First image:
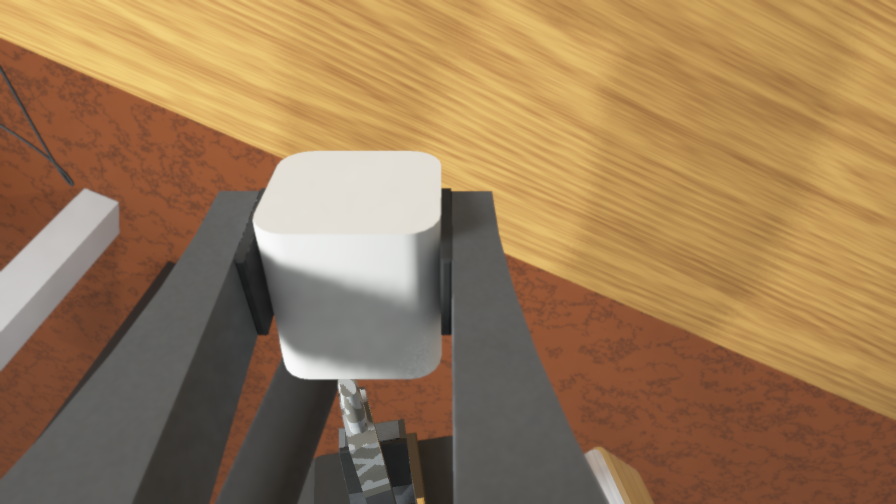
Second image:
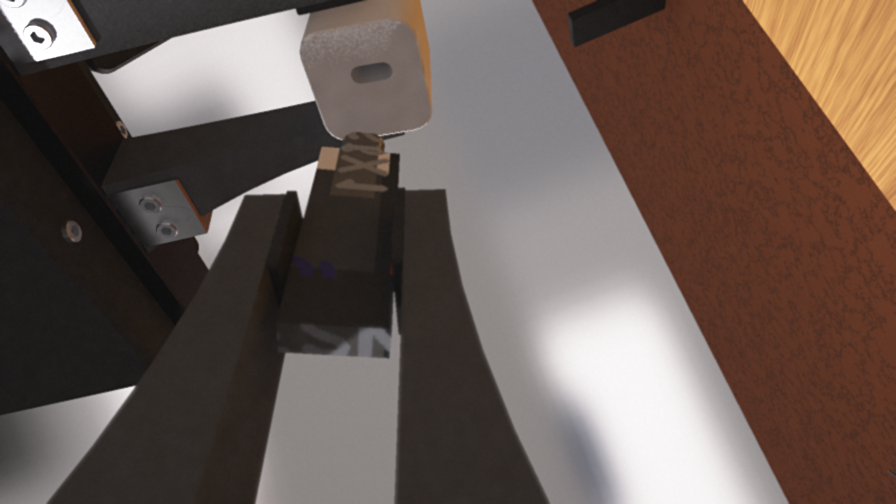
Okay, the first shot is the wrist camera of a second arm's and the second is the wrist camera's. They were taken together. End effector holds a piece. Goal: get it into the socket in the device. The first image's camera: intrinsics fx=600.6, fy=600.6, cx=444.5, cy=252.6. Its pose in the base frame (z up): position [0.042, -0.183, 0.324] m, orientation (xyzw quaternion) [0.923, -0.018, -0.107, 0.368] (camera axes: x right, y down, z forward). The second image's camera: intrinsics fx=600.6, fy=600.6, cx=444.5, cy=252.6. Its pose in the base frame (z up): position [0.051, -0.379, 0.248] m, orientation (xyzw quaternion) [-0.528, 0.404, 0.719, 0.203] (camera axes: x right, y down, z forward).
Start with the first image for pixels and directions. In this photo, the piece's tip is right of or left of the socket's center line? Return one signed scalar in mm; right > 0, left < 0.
-7.3
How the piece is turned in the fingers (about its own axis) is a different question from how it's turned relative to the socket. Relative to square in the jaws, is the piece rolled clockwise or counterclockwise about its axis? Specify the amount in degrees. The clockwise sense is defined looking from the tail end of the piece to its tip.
7.8° clockwise
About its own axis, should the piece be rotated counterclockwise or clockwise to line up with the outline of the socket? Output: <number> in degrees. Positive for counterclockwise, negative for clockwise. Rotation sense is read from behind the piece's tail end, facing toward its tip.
16.6
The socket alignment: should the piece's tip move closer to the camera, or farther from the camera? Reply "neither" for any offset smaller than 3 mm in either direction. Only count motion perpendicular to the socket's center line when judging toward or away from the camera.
neither
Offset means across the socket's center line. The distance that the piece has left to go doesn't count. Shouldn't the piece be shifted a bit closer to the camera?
No
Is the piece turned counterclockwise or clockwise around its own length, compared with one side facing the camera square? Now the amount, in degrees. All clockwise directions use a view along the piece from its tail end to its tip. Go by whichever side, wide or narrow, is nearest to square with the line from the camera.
3.2° counterclockwise
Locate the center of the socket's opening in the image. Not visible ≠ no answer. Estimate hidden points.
[382, 323]
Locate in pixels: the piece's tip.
[347, 383]
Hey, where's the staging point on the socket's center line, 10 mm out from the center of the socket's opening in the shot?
[386, 364]
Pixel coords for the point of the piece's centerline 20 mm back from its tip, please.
[367, 450]
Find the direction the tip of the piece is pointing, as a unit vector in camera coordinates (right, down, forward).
[-0.10, -0.79, -0.60]
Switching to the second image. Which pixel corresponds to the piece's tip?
[364, 138]
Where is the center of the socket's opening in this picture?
[371, 73]
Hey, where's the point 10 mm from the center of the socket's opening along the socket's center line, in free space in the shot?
[368, 98]
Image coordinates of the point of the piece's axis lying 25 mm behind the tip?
[353, 211]
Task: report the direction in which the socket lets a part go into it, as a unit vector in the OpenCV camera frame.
[-0.04, -0.70, 0.72]
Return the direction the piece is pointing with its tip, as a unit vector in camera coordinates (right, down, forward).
[-0.04, -0.62, 0.79]
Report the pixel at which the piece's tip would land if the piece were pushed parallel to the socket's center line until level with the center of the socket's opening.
[367, 105]
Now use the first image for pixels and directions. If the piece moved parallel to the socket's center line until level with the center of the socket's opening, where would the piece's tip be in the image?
[340, 333]
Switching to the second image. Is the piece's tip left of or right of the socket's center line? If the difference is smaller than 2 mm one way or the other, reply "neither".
neither
